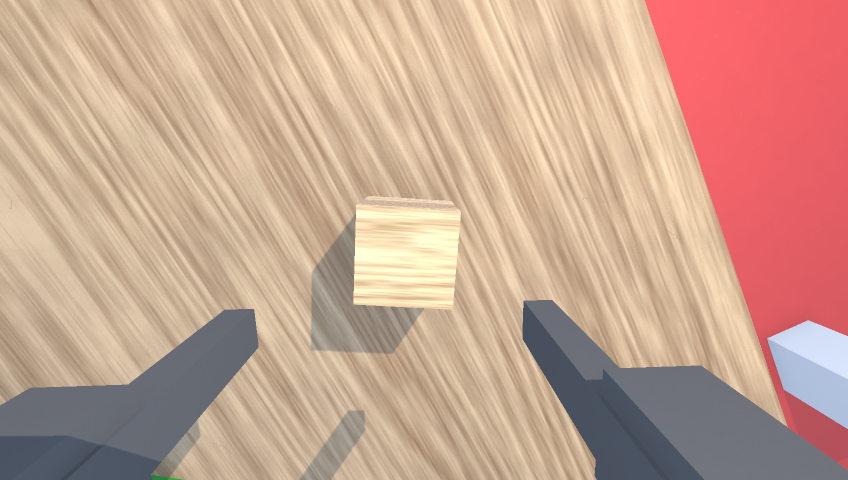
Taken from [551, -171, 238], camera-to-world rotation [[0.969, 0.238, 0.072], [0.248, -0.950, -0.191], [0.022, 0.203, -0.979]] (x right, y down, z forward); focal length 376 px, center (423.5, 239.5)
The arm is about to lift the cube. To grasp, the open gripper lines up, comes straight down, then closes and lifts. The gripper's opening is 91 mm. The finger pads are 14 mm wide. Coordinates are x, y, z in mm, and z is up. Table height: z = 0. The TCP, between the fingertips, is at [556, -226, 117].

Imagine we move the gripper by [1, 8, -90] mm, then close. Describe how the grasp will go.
It's held firmly, and lifts cleanly.

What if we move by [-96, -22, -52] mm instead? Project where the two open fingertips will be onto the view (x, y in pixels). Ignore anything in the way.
[90, 276] and [285, 270]

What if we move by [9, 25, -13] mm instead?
[308, 257] and [557, 250]

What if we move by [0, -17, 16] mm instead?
[226, 399] and [521, 389]

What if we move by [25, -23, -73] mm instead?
[350, 319] and [516, 314]

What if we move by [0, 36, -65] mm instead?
[323, 204] and [507, 199]

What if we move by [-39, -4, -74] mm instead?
[240, 258] and [412, 253]

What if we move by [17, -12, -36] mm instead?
[324, 326] and [529, 320]
